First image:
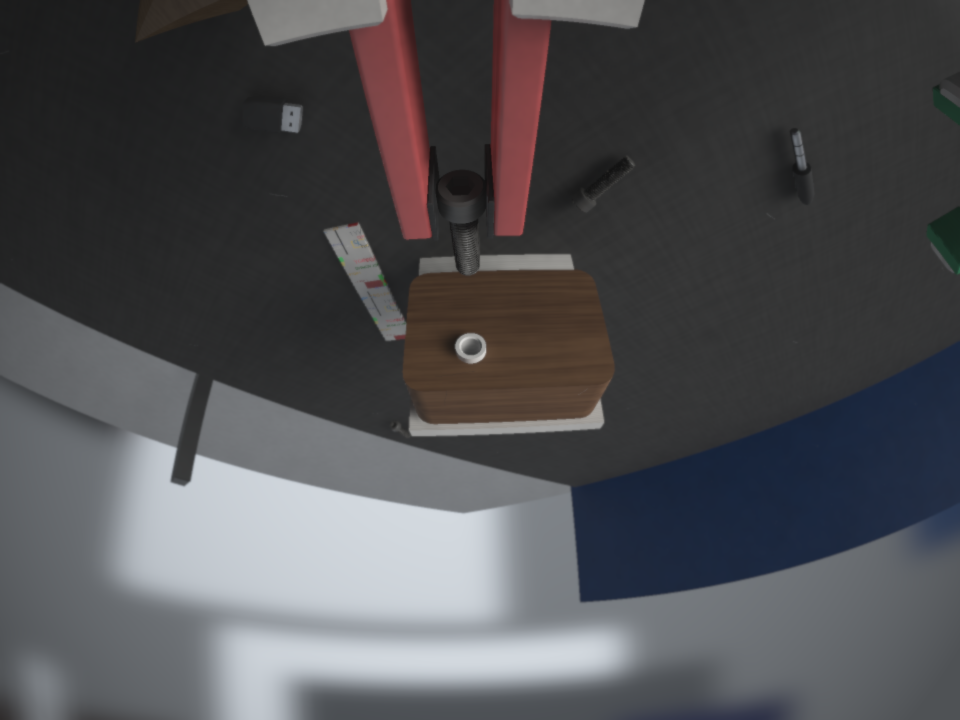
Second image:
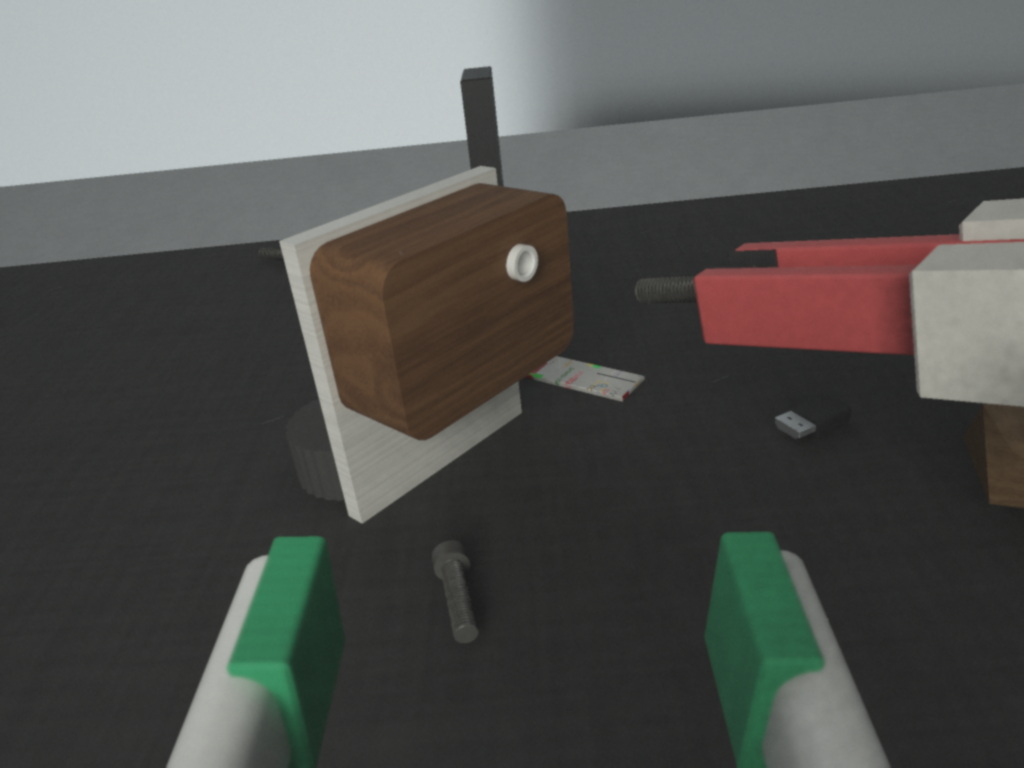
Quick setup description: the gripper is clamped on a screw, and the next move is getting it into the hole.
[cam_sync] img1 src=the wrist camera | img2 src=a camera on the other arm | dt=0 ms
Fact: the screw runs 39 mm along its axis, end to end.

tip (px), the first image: (468, 265)
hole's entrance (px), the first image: (470, 345)
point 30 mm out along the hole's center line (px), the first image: (467, 301)
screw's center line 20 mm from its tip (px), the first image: (464, 229)
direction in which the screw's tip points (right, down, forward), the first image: [0.02, 0.29, 0.96]
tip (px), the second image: (641, 291)
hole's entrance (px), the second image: (526, 263)
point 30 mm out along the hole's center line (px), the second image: (595, 279)
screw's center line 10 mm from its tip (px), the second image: (669, 290)
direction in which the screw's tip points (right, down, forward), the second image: [-0.72, -0.05, 0.69]
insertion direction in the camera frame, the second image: [-0.75, -0.26, 0.60]
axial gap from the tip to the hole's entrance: 48.3 mm
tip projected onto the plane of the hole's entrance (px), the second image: (524, 264)
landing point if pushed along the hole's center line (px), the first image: (472, 345)
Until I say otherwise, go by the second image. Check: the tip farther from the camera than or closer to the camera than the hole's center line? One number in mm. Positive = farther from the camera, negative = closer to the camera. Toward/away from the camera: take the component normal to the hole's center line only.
-0.6
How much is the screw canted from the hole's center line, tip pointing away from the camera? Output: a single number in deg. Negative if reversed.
5
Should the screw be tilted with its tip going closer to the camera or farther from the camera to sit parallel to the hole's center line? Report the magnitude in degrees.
5 deg closer
